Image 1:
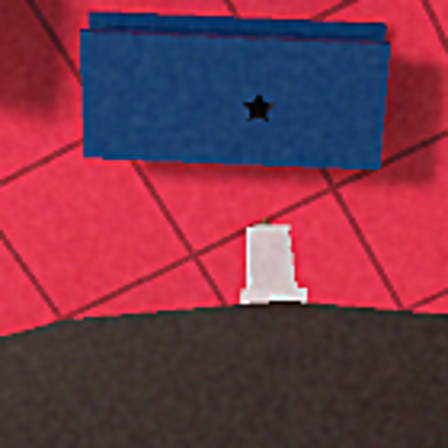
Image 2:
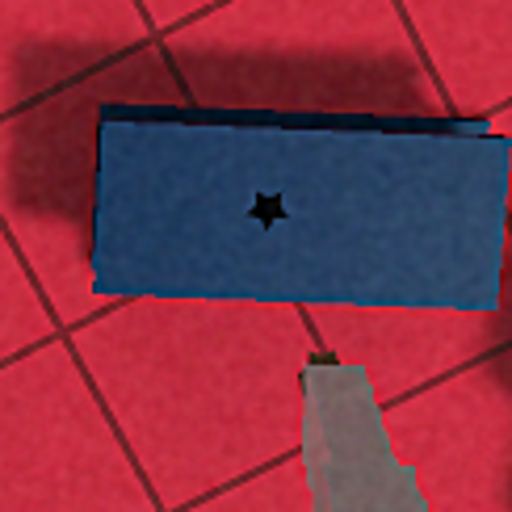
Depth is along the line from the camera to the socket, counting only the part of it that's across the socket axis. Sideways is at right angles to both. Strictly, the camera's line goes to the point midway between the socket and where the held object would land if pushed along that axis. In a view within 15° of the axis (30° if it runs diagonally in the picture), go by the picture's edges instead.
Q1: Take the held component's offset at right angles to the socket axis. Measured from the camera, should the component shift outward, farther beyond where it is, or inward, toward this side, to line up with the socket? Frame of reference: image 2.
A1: Inward

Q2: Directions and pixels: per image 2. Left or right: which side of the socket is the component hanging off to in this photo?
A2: left

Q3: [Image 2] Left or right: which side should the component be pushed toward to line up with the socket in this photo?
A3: right

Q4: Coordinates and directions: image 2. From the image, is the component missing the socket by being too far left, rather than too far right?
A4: Yes

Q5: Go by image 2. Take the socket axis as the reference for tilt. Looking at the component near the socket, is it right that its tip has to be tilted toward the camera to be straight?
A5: No

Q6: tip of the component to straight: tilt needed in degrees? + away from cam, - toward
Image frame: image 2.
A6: +2.5°

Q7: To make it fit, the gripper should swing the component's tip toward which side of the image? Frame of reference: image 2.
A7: Left

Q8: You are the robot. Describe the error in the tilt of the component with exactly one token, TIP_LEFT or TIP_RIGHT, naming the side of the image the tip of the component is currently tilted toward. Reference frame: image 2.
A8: TIP_RIGHT

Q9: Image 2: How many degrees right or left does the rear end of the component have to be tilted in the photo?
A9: 4.4° right.
